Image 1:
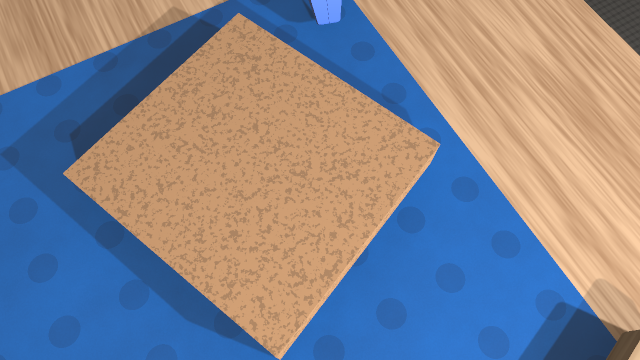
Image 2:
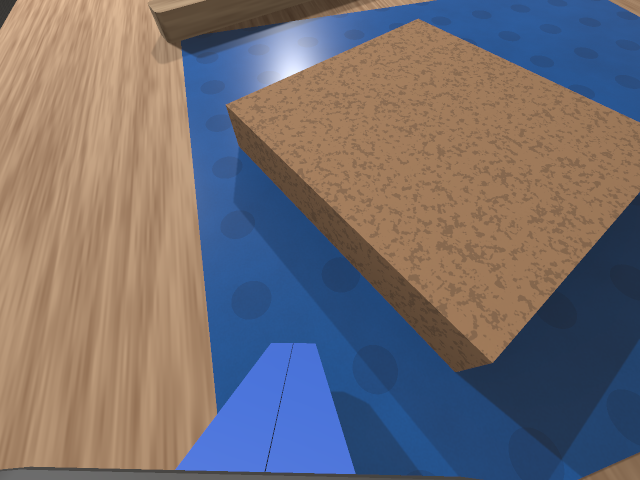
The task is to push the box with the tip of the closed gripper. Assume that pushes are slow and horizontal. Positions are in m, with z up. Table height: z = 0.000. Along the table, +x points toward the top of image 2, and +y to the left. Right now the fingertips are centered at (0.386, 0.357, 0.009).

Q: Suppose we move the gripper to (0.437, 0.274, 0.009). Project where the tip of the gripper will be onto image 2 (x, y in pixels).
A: (489, 225)

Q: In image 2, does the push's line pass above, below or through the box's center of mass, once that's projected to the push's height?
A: Below it

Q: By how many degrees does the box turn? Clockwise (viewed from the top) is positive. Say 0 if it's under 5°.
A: -25

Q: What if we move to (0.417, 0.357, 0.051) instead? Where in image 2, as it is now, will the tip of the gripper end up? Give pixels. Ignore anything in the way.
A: (286, 202)
